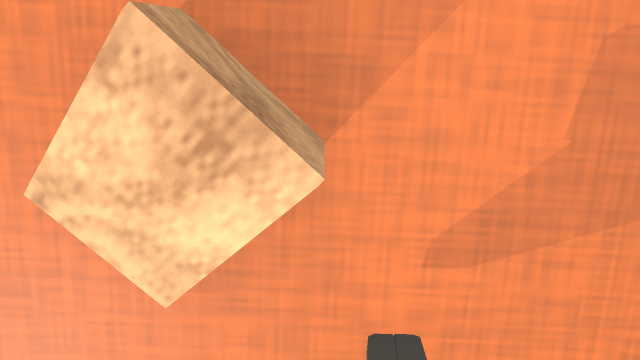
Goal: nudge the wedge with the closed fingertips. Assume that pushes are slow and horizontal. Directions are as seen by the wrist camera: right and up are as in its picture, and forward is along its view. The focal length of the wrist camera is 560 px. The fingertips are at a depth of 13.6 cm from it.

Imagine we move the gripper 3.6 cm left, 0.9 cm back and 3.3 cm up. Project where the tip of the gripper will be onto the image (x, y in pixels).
(240, 207)

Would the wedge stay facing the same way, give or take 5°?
Yes
